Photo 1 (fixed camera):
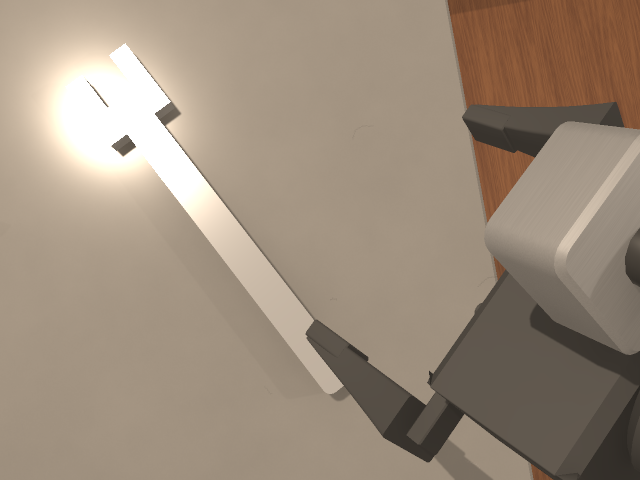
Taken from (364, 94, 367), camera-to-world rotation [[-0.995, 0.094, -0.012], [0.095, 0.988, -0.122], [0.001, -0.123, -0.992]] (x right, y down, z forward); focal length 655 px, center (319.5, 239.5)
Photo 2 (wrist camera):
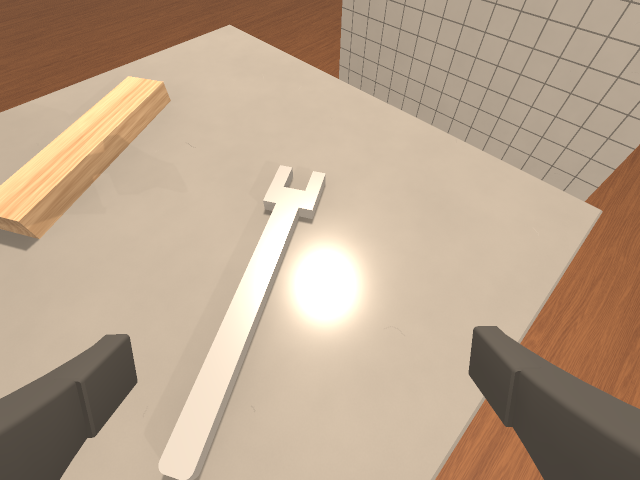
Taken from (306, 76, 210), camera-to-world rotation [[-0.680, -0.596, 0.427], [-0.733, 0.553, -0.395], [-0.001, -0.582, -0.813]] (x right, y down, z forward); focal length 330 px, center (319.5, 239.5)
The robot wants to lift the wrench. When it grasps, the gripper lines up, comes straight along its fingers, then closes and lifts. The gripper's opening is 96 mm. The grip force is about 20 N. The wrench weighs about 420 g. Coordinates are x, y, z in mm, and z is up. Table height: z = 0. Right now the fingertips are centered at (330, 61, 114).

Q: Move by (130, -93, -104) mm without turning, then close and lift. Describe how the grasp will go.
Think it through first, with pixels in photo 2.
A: Open fingertips: (231, 197) and (348, 195)
Their height above the table: 10 mm
Way in: clear.
The fingers overlap it by 9 mm from their tips.
Width at the pads: 44 mm
Once gripped, the pads press on it about 10° from head-on.
Weight: about 420 g
Center of mass: (262, 270)
That's more twist than the pads can resist.
Answer: It swings in the fingers, since they grip too far from its center of mass.

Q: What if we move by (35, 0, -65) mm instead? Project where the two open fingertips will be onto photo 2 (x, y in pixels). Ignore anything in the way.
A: (163, 343) and (359, 338)

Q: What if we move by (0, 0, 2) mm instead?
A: (132, 356) and (472, 349)
